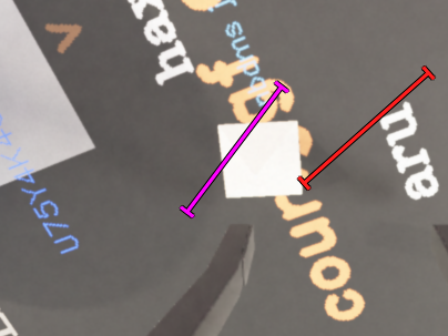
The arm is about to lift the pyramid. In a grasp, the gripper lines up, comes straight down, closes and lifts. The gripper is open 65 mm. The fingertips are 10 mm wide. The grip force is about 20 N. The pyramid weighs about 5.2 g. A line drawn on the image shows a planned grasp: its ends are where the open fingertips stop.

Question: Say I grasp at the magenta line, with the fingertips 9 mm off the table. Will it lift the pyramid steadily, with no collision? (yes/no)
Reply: no
